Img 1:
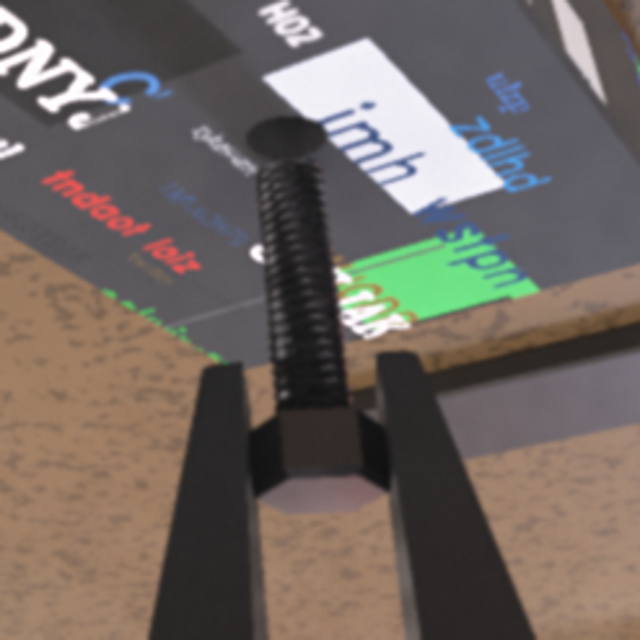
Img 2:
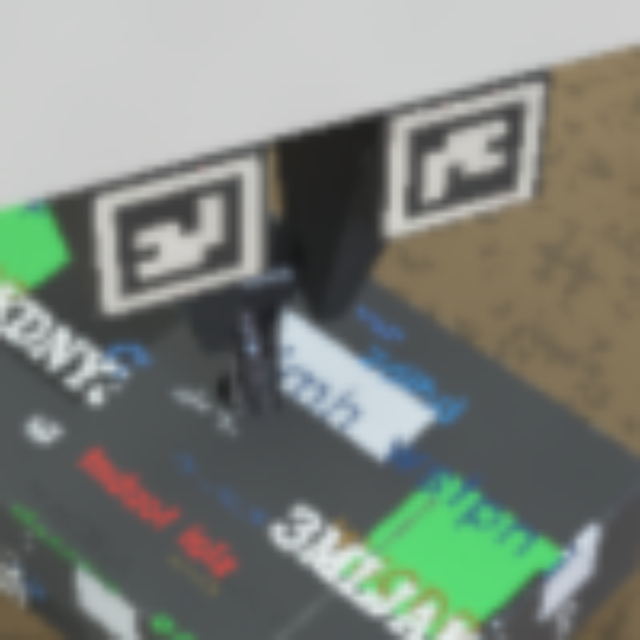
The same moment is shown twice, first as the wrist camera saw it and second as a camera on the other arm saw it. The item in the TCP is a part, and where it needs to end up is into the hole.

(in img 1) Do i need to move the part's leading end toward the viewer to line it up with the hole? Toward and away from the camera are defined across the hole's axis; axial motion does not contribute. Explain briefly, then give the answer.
Img 1: leading end at (289, 171), hole at (286, 137)
Img 2: leading end at (257, 404), hole at (247, 389)
Let g be the gap along the axis, d the offset away from img 1's camera, and s the offset to the right in img 1
s ≈ 0.0 mm
In img 1 it looks 2.9 mm out along the axis: 0.86 g + 0.51 d = 2.9
In img 2 it looks -1.7 mm out along the axis: 0.64 g - 0.73 d + 0.25 s = -1.7
Solving: g = 1.3 mm, d = 3.5 mm
Answer: yes

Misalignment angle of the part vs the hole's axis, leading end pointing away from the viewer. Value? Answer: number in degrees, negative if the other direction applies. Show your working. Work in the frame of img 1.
Leading end at (289, 171)
20 mm back along its center line: (313, 410)
If it were straight, that would be at (313, 410)
The difference has a component of 0.0 px toward the viewer
At about 4.81 px/mm, that's 0.0 / 4.81 = 0.0 mm
Its back end leans asin(0.0 / 20) = 0° that way
Answer: 0

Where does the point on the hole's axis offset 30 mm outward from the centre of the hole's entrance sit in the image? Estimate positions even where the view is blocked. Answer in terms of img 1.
(325, 522)

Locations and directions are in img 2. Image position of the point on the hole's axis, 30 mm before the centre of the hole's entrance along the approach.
(243, 206)

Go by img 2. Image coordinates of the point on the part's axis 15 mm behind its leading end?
(256, 316)

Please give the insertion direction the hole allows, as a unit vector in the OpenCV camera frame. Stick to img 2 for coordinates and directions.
[0.00, 0.67, 0.75]

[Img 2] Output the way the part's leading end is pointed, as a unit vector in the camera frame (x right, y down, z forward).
[0.00, 0.67, 0.75]

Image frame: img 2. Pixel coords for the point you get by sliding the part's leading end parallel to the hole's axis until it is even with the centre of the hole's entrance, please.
(257, 411)

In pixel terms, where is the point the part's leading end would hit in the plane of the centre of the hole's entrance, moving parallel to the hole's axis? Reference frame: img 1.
(288, 158)

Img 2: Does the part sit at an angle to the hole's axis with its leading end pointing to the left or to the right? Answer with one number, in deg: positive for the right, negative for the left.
0

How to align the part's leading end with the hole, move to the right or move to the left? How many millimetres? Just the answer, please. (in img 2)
left, 1.1 mm
